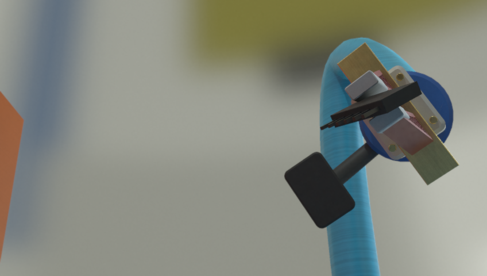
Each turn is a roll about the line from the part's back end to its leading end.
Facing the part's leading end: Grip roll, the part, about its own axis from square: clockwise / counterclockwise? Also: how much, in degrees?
clockwise, 18.9°
